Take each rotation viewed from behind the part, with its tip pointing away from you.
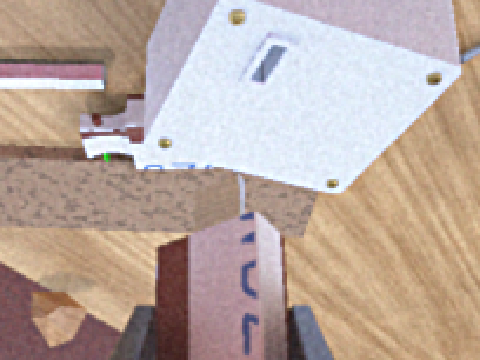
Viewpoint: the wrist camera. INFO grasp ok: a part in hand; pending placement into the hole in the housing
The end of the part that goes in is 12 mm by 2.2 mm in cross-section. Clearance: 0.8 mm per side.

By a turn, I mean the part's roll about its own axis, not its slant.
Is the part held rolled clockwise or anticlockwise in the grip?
anticlockwise
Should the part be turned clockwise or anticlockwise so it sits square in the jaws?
clockwise
